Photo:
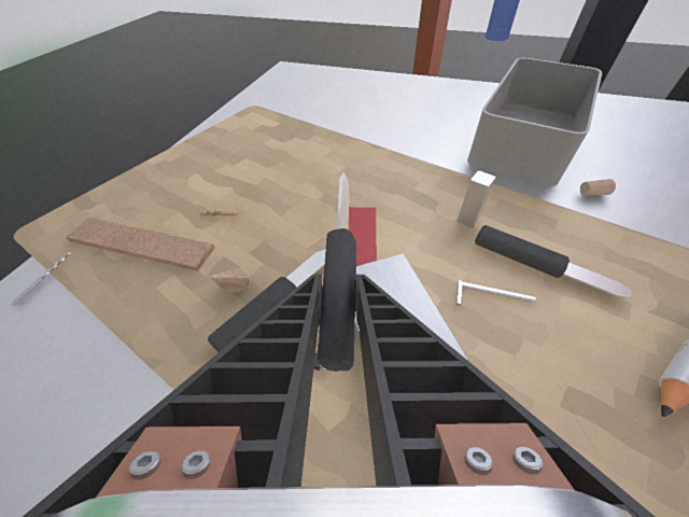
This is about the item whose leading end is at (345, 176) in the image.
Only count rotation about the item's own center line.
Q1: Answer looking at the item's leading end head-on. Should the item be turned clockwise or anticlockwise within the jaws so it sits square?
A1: anticlockwise
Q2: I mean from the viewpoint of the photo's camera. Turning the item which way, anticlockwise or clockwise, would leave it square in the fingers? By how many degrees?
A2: clockwise, 18.4 degrees
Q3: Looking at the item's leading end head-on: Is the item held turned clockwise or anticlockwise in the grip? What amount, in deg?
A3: clockwise, 18.4 degrees
